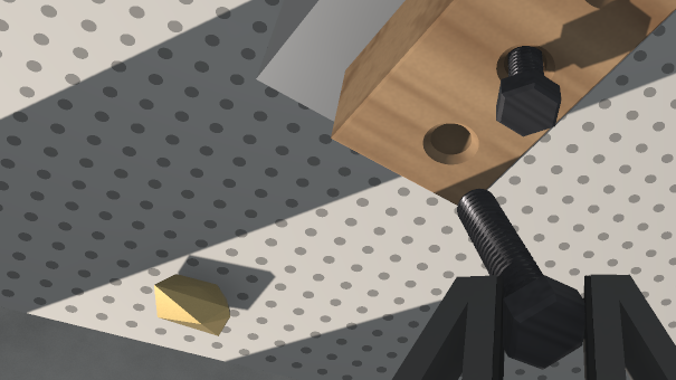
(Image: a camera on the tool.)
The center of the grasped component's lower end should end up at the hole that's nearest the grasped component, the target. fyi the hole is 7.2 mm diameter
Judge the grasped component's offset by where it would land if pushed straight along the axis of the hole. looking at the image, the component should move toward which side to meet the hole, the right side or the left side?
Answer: the left side
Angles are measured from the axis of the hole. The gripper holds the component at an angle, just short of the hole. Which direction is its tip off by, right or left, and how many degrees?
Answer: Left, 17 degrees
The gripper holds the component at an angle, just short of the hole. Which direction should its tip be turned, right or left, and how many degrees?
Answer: Right, 17 degrees
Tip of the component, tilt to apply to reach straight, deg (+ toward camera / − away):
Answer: 13°
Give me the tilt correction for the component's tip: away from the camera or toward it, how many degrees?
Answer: Toward the camera, 13°
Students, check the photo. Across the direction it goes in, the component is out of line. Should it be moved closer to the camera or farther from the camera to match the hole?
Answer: Farther
